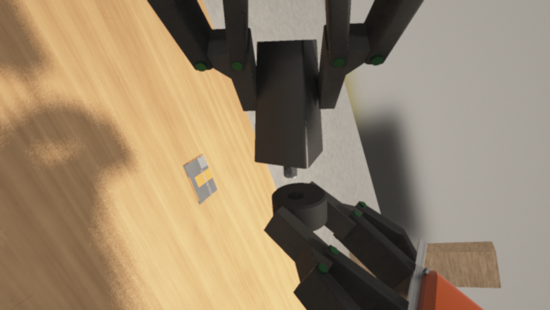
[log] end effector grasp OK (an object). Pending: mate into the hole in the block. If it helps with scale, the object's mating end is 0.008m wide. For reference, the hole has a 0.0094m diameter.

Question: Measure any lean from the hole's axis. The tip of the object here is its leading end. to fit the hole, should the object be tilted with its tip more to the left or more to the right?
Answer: right
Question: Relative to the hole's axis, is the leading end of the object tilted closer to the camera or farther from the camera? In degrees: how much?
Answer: farther, 1.4°
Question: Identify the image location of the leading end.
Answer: (290,175)
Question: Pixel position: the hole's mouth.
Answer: (295,195)
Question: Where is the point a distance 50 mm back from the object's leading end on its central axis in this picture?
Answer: (288,85)
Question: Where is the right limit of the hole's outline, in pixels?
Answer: (304,194)
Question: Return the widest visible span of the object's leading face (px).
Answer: 14 px
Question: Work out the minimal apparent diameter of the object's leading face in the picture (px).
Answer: 6 px
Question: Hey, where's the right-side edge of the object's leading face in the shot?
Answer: (297,175)
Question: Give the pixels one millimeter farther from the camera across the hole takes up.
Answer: 0.8
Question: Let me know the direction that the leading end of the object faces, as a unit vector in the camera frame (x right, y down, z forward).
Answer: [0.04, 0.93, 0.35]
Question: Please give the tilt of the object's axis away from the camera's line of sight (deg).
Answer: 65.2°
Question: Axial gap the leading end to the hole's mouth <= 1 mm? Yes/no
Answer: no
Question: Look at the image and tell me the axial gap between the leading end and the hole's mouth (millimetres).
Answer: 11.8 mm
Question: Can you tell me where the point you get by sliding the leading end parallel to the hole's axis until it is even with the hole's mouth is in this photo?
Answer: (291,194)
